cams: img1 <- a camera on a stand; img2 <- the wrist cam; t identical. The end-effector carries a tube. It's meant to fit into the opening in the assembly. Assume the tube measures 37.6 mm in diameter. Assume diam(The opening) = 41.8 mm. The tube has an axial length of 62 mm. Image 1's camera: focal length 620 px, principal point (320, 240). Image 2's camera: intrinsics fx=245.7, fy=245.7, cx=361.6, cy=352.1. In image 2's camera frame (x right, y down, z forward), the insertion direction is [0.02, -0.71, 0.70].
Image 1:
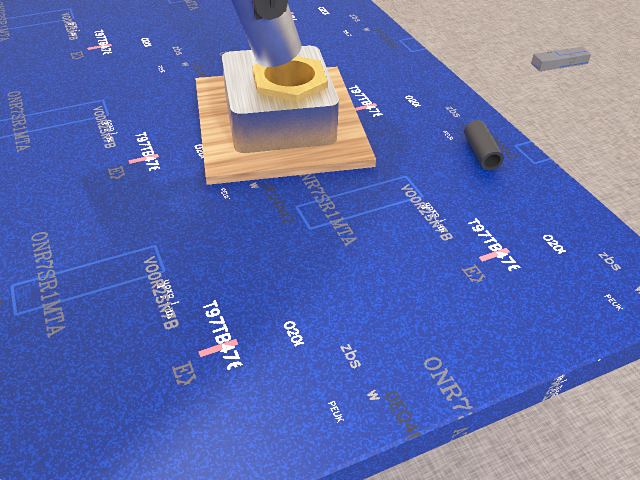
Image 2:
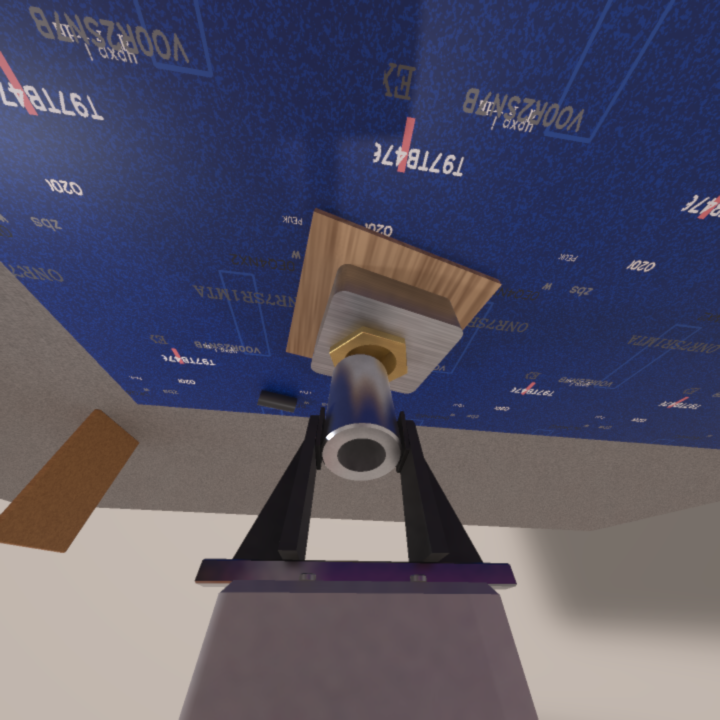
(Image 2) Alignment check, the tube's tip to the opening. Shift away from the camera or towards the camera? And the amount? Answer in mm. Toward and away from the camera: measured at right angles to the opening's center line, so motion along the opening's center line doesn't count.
away, 13.7 mm

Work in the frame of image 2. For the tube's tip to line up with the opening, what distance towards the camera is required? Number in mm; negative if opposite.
-13.7

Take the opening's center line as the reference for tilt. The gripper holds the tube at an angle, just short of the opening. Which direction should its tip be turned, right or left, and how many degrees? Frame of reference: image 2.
Right, 2 degrees

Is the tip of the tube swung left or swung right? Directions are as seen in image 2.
It's swung left.

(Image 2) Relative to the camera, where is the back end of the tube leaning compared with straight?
Toward the camera

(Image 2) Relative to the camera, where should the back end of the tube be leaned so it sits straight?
Away from the camera
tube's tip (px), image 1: (278, 51)
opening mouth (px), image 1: (289, 72)
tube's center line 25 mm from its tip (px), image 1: (268, 23)
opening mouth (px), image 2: (370, 363)
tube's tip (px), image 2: (359, 378)
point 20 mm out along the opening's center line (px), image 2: (370, 384)
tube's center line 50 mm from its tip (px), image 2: (361, 435)
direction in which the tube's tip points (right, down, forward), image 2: [-0.02, -0.47, 0.88]
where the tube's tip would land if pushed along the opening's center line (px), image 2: (360, 351)
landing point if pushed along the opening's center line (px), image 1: (279, 81)

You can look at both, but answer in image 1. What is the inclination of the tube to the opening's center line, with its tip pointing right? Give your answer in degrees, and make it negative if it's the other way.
16

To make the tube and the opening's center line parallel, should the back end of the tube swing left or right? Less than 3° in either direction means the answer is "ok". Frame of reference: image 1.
right

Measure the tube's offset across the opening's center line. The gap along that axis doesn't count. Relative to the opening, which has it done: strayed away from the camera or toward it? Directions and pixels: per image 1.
toward

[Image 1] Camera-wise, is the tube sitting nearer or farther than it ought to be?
nearer
